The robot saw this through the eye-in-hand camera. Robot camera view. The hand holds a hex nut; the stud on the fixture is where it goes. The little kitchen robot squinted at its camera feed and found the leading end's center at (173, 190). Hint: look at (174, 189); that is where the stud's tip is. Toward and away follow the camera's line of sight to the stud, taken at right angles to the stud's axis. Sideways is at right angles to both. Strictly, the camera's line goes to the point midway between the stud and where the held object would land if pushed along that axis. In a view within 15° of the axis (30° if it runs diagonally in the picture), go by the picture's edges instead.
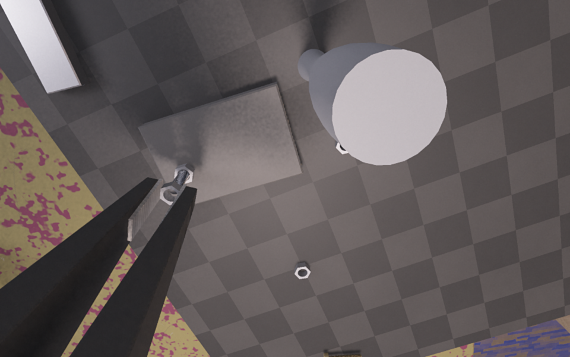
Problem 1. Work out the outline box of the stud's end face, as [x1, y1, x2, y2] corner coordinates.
[168, 184, 179, 194]
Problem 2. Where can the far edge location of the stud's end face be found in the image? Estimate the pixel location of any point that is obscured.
(171, 193)
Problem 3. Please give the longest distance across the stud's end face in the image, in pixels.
12 px
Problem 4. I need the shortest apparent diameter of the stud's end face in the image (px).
10 px
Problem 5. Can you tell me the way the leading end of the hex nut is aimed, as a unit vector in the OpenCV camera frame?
[-0.01, -0.45, 0.89]
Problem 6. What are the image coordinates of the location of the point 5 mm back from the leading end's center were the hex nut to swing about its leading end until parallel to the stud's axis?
(170, 194)
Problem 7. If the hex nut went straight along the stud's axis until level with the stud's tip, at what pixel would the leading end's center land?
(174, 188)
